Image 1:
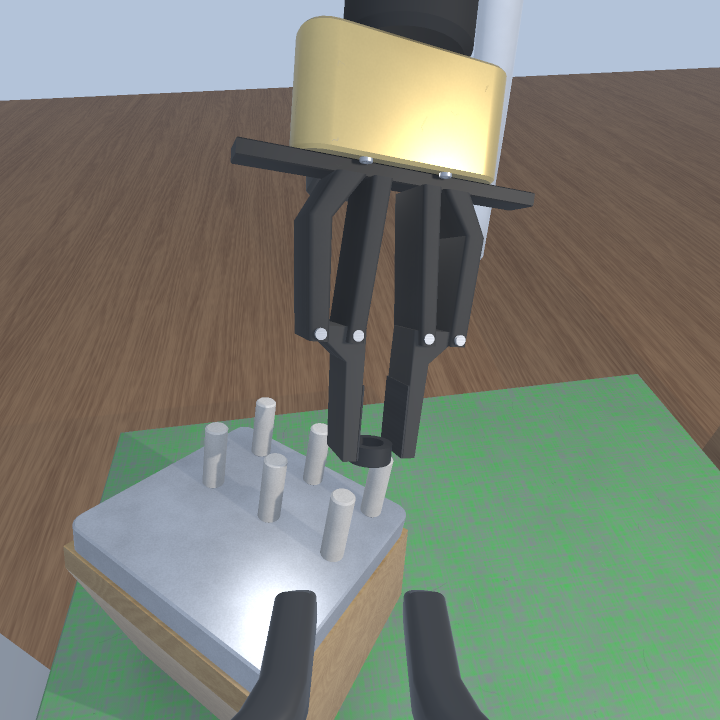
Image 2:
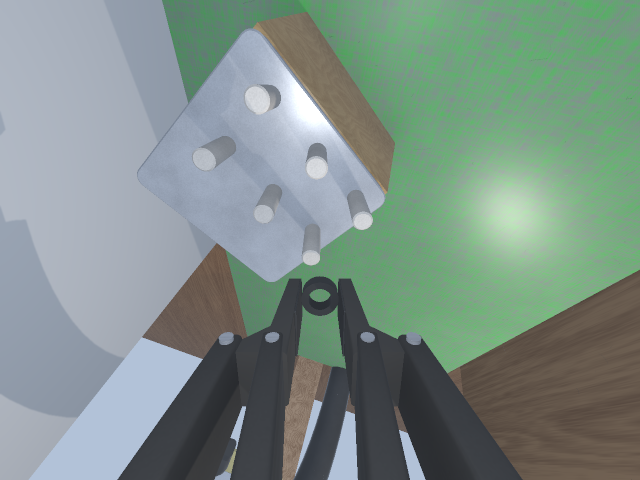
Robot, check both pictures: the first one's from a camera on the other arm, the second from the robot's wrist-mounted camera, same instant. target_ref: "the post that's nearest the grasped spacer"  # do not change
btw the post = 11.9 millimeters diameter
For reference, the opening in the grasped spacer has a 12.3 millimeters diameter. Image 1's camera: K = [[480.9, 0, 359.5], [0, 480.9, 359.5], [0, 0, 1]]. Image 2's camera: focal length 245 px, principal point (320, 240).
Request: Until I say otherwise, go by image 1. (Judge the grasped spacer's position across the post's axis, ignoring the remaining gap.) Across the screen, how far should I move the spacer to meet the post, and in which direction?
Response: 7.8 mm to the left

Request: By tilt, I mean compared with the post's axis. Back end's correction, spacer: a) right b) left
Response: a

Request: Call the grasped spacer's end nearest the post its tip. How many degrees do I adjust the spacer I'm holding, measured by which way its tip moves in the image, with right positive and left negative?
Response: -6.5°

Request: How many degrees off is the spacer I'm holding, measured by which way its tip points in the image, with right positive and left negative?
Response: 6.5°

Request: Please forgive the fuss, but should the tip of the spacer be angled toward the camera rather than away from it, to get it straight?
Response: No

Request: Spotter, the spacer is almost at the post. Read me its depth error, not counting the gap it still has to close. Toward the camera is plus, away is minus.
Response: +2.3 mm
